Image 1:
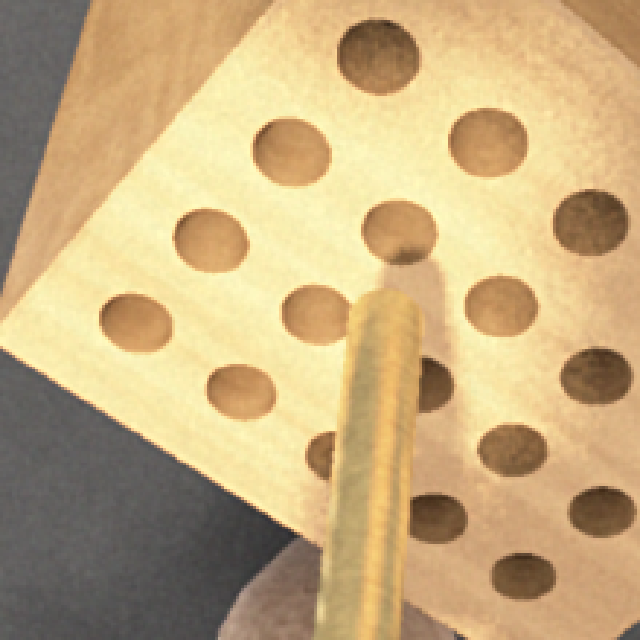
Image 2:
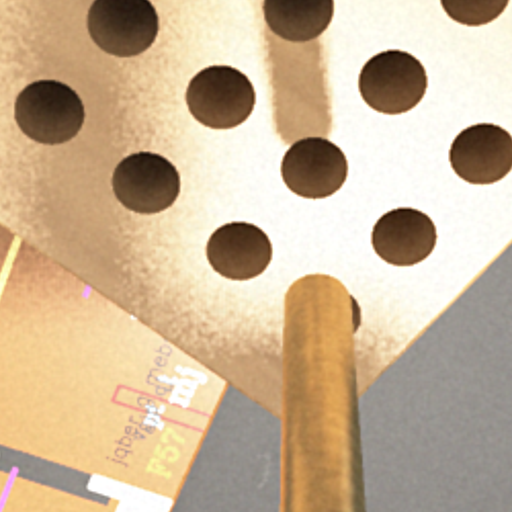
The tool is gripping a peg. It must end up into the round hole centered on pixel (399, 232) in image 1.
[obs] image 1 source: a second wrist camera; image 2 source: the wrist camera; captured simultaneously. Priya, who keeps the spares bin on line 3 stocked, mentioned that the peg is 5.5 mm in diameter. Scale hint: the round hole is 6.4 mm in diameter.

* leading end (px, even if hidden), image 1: (386, 314)
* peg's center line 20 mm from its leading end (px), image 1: (370, 491)
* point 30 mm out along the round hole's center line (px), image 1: (378, 472)
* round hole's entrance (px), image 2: (314, 168)
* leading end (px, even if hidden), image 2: (317, 299)
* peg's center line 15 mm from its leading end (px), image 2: (320, 400)
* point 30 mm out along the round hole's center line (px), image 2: (319, 335)
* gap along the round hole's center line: 17.0 mm
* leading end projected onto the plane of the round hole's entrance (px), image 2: (314, 210)
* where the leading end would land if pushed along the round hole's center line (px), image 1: (398, 187)

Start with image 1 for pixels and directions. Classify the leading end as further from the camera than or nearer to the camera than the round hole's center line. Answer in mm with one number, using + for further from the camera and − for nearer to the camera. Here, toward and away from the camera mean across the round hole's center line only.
-4.2

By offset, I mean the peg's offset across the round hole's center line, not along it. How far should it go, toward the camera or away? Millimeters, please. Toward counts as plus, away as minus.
-4.2 mm

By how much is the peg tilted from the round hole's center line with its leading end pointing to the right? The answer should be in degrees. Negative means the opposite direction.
0

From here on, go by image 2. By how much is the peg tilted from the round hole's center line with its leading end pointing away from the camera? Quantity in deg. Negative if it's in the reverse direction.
0
